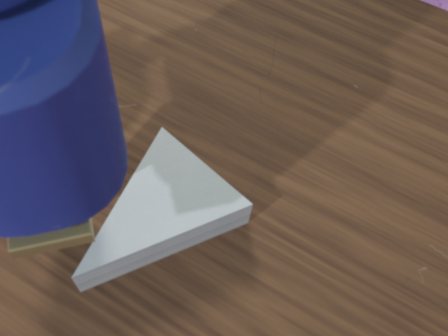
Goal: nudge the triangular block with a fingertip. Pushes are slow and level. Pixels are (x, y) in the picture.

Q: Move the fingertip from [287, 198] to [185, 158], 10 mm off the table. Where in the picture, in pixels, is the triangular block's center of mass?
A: [165, 208]

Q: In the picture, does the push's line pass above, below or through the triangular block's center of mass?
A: Above it

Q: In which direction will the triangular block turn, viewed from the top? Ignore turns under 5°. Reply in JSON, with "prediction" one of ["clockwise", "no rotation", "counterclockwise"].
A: {"prediction": "counterclockwise"}
